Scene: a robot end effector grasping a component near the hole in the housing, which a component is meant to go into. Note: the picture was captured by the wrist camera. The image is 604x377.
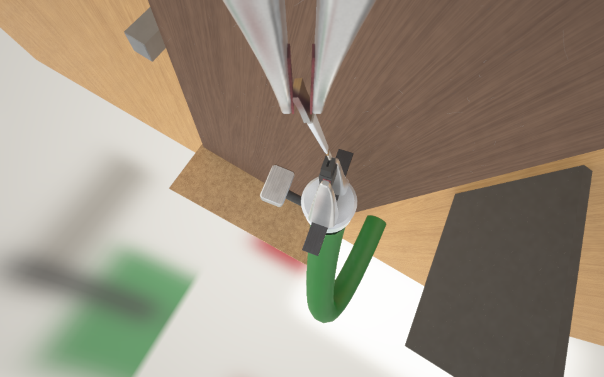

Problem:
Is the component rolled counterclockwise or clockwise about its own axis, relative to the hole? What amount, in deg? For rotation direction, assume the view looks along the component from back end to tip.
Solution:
Hard to tell from this view: probably between 15° clockwise and 28° counterclockwise. I'd look again from closer, or from another side.

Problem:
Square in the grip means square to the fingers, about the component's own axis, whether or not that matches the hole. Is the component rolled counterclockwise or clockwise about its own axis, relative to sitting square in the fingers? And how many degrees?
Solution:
Unclear from this view: somewhere between 25° clockwise and 17° counterclockwise. I'd look again from closer, or from another side.

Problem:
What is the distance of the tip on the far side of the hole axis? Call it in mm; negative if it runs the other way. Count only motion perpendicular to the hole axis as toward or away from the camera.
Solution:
0

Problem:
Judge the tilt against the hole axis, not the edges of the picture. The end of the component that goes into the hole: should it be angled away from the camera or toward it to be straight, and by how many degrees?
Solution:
Away from the camera, 5°

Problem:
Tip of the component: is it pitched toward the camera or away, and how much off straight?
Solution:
Toward, 5°

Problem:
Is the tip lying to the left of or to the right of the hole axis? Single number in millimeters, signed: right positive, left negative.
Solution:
2

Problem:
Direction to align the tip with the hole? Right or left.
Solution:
Left

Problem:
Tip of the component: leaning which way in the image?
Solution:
Right

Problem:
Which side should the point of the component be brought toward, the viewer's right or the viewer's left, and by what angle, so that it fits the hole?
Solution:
The viewer's left, 14°

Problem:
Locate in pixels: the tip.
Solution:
(330, 158)

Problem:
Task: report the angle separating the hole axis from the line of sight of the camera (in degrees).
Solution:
22

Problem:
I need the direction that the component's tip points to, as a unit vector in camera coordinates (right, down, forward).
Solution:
[0.31, 0.34, 0.89]

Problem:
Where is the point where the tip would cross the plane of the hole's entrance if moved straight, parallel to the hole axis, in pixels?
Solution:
(330, 163)

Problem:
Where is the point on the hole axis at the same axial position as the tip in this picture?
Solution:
(328, 158)

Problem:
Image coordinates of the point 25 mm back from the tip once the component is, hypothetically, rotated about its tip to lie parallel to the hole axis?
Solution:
(331, 142)
